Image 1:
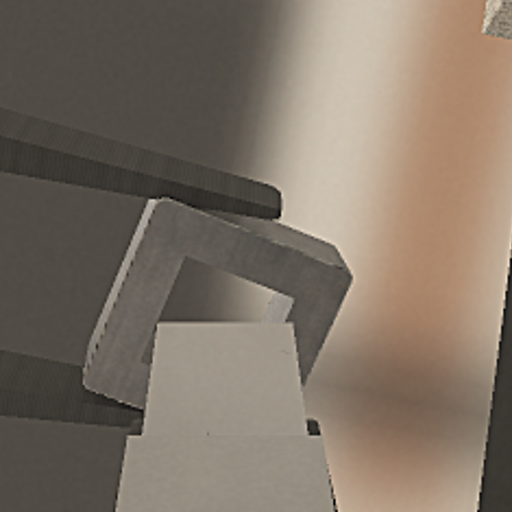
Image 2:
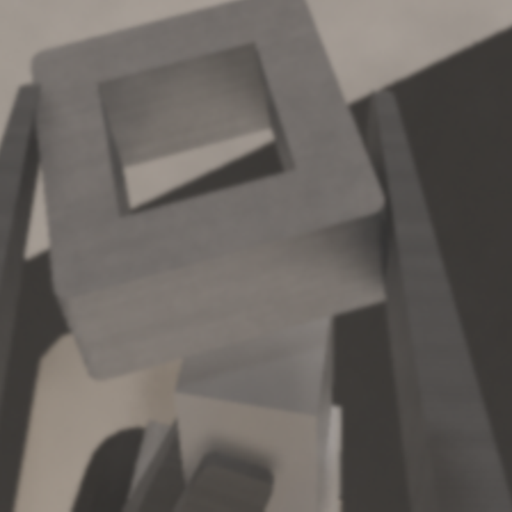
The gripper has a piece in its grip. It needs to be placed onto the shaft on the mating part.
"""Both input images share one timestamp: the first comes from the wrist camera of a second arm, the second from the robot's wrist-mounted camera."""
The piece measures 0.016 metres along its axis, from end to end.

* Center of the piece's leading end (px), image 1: [217, 330]
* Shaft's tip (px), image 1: [225, 384]
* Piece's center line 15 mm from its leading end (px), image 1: [213, 301]
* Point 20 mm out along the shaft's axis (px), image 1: [225, 323]
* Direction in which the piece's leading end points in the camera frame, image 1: [0.06, 0.20, -0.98]
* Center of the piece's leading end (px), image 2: [213, 210]
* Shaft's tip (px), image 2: [257, 338]
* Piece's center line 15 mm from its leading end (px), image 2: [193, 130]
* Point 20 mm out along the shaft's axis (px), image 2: [252, 243]
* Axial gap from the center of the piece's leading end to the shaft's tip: 27.0 mm
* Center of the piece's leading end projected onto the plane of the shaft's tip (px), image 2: [222, 341]
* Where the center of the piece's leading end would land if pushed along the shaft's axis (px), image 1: [216, 412]
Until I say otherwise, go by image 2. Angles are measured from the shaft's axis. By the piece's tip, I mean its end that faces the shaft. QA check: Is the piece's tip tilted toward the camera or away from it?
The tip is tilted 2° away from the camera.
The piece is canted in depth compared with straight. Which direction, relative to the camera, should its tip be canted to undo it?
Toward the camera
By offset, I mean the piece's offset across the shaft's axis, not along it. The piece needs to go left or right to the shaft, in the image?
Right
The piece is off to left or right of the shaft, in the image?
Left
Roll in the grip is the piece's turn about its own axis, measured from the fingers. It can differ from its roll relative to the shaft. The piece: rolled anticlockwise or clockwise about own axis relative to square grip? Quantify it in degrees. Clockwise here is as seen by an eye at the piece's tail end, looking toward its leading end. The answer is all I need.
Anticlockwise, 12°
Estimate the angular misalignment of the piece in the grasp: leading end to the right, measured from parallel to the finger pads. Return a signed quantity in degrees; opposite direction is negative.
10
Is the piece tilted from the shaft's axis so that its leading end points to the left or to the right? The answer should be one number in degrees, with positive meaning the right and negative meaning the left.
6
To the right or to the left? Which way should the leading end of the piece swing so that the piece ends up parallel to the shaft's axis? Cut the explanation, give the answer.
Left
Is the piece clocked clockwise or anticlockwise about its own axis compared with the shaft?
Anticlockwise
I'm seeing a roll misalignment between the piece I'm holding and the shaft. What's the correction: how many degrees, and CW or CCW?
23° CW
